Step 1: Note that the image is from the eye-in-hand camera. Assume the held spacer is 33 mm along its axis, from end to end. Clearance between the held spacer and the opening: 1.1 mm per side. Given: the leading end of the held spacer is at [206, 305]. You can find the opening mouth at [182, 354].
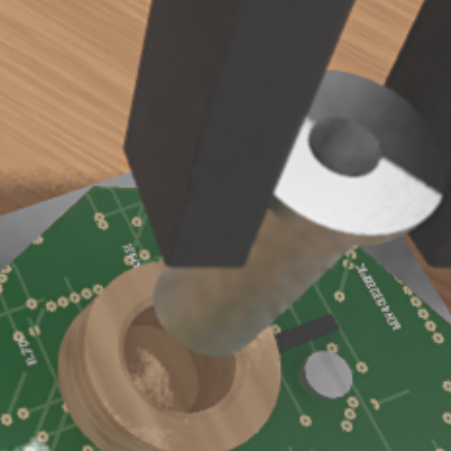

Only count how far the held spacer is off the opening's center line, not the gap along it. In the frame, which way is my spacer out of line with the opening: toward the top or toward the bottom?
top

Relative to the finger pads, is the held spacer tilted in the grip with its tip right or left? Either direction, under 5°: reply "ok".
ok

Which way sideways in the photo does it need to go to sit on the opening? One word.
right

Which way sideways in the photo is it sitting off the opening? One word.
left

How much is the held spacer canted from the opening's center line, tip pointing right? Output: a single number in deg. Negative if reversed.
0.6

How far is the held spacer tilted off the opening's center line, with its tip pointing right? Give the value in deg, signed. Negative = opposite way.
0.6

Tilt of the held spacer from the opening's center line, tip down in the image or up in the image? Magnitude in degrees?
7.6° down
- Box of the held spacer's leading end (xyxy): [153, 258, 259, 355]
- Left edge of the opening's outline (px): [126, 354]
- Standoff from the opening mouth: 14 mm
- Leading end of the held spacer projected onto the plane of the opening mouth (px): [164, 334]
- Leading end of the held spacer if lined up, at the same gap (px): [226, 327]
